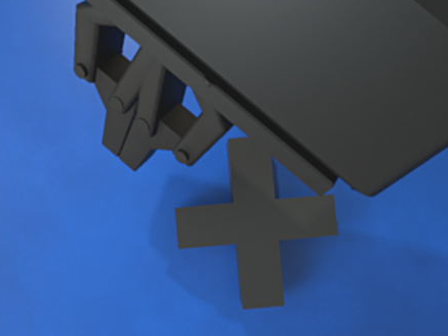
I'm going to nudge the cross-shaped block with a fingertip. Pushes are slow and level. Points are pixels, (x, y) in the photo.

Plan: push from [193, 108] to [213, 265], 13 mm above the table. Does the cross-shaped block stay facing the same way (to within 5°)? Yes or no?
No

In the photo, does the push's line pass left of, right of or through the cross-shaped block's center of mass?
Left of it

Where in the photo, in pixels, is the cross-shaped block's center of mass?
[253, 221]

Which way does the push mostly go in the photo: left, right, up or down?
down
